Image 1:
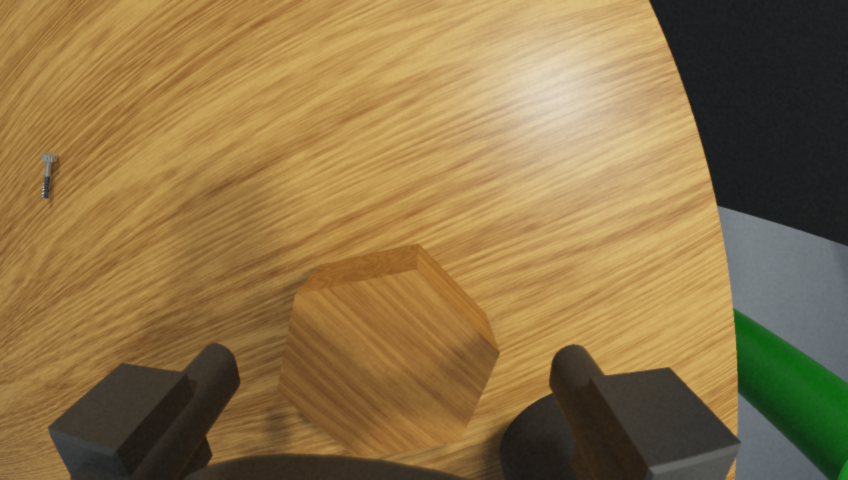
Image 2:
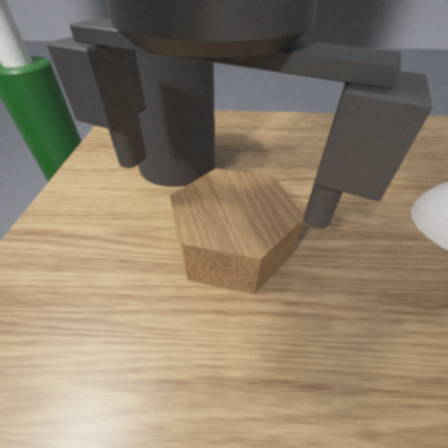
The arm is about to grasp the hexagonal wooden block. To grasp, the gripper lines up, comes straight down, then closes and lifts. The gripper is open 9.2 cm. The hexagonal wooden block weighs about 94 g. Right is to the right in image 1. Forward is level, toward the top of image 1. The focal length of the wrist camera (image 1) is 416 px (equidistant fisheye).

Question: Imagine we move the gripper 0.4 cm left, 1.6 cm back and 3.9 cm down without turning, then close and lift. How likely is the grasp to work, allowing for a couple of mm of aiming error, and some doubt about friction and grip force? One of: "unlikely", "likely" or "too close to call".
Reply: likely

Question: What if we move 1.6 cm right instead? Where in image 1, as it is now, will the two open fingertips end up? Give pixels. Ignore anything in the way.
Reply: (287, 372) and (597, 366)

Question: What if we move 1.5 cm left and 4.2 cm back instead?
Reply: (228, 462) and (488, 475)

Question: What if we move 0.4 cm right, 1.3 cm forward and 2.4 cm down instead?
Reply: (270, 298) and (543, 297)

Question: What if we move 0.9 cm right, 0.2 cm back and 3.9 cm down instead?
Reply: (299, 322) and (542, 320)

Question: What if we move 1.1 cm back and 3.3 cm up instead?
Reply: (202, 468) and (576, 477)

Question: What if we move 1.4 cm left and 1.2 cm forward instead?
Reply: (193, 330) and (505, 336)

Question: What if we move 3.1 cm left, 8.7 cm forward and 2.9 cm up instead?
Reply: (57, 74) and (457, 12)

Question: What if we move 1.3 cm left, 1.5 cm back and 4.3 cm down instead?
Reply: (257, 344) and (483, 347)
